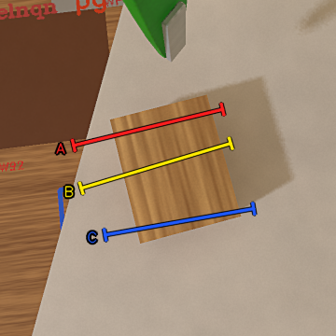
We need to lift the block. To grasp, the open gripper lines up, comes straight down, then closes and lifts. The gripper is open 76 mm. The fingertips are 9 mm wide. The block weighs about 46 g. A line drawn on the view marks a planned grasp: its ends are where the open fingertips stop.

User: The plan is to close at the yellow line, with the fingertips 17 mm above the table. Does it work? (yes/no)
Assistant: yes
